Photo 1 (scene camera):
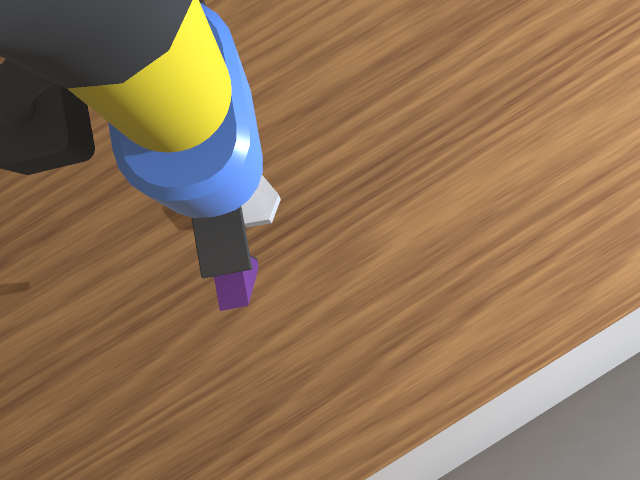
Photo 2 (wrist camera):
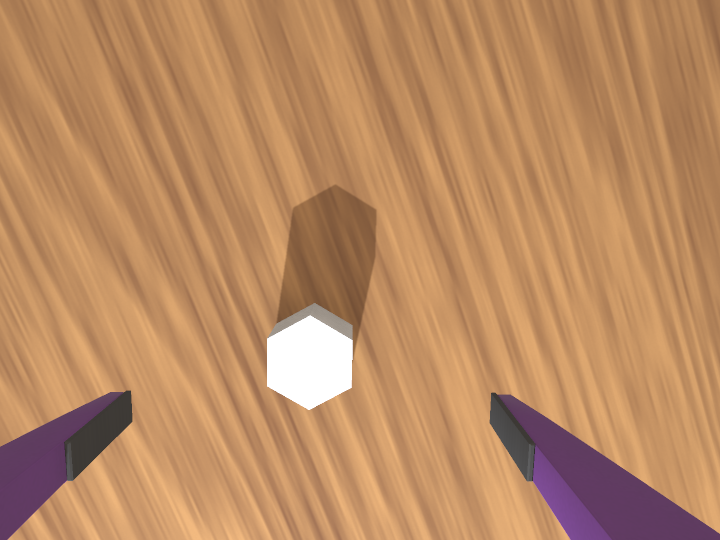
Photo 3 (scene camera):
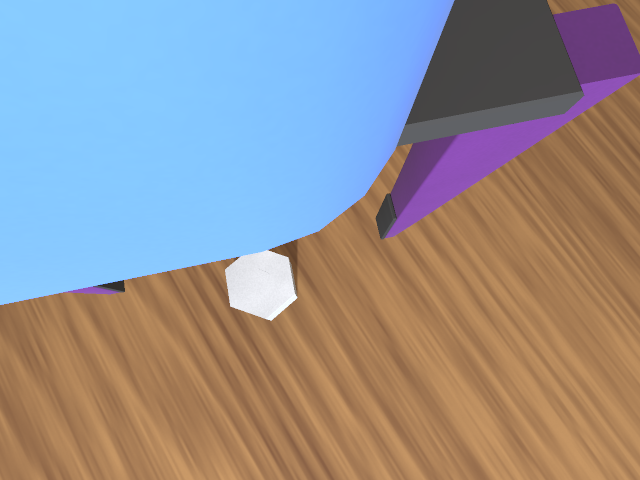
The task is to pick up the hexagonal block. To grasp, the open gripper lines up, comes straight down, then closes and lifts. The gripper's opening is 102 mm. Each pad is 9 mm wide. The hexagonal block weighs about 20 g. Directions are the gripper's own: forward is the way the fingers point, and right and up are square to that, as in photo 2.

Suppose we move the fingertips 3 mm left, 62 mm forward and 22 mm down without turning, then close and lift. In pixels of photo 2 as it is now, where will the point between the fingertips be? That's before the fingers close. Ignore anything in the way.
(317, 394)

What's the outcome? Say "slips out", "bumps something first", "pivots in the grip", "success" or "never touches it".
slips out

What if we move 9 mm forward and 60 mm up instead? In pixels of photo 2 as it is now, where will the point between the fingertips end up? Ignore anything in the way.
(315, 194)

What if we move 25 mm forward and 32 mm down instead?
(318, 462)
